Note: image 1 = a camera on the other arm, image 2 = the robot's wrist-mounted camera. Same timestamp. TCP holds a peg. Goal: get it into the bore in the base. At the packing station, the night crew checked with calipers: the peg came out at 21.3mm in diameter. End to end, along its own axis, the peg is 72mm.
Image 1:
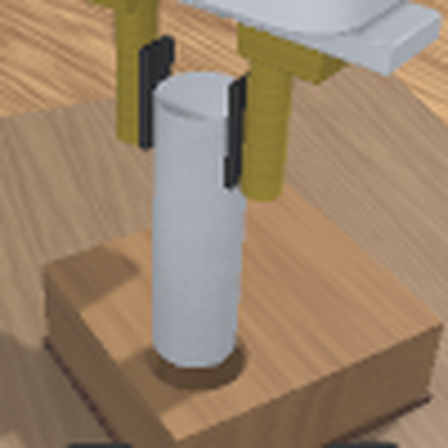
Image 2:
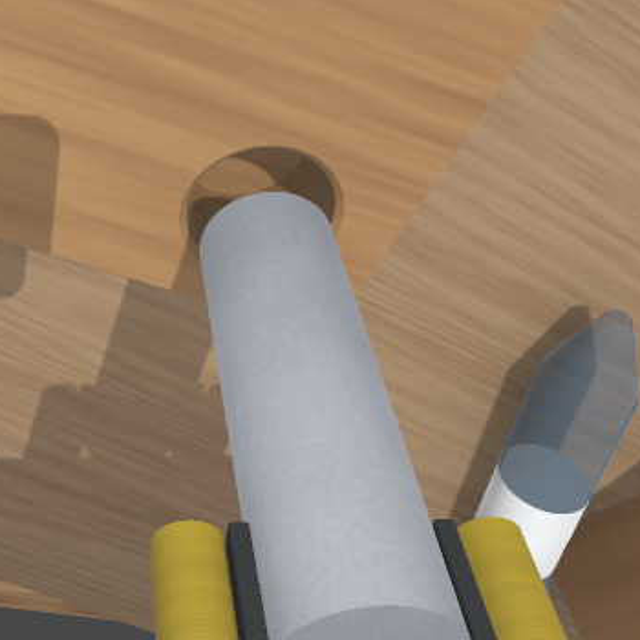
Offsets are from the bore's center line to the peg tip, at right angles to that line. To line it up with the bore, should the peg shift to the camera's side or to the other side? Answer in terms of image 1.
the other side
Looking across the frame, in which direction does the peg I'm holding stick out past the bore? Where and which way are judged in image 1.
To the left.
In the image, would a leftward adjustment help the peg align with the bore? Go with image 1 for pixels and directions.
No
